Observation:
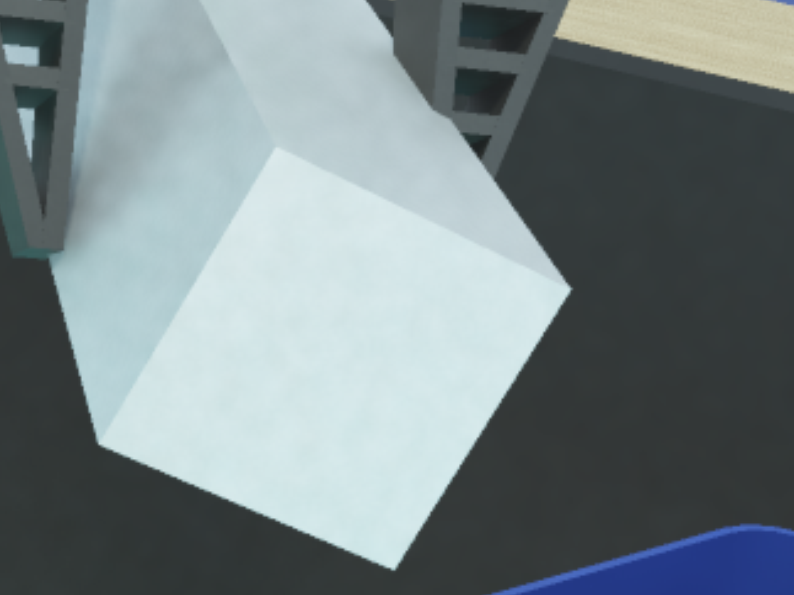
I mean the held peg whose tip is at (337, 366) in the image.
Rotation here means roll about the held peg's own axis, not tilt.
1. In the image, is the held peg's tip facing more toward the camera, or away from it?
Toward
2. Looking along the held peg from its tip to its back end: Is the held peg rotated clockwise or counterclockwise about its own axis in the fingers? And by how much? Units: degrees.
Clockwise, 20°
